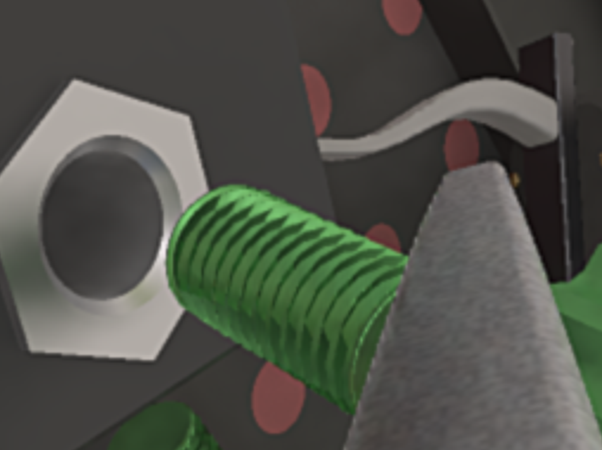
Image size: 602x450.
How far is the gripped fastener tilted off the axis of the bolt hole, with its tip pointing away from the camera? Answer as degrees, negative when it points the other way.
12
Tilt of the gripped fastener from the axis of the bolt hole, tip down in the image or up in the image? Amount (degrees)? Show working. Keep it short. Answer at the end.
Tip at (225, 249)
30 mm back along its center line: (354, 320)
If it were straight, that would be at (397, 259)
The difference has a component of 62.6 px down in the image
At about 8.1 px/mm, that's 62.6 / 8.1 = 7.7 mm
Its tail end leans asin(7.7 / 30) = 15° that way, so its tip points up in the image
Answer: Up, 15°
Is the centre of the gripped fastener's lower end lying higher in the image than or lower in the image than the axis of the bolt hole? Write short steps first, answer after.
Tip at (225, 249), bolt hole at (115, 225)
Gap along the axis ≈ 11.6 mm
Pushed straight in, it lands at (168, 246)
Its miss has a component of 18.7 px down in the image
Scale that way ≈ 7.0 px/mm
Offset = 18.7 / 7.0 = 2.7 mm
Answer: Lower
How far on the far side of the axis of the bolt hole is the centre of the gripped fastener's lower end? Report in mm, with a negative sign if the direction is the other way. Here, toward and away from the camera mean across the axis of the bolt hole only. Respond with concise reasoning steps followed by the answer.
Tip at (225, 249), bolt hole at (115, 225)
Gap along the axis ≈ 11.6 mm
Pushed straight in, it lands at (168, 246)
Its miss has a component of 53.9 px away from the camera
Scale that way ≈ 5.48 px/mm
Offset = 53.9 / 5.48 = 9.8 mm
Answer: 9.8
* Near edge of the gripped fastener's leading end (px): (168, 244)
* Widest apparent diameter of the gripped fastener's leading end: 130 px
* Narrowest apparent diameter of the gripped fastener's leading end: 104 px
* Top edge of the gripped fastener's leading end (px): (238, 187)
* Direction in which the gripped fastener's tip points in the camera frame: [-0.67, -0.26, 0.70]
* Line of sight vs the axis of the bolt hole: 40°
